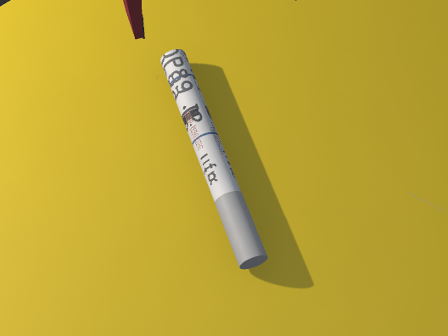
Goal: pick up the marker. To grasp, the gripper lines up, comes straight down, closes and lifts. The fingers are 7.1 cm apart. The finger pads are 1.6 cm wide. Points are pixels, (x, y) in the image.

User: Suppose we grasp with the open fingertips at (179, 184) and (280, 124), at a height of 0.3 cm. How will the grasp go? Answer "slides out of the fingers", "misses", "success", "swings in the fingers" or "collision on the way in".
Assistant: success
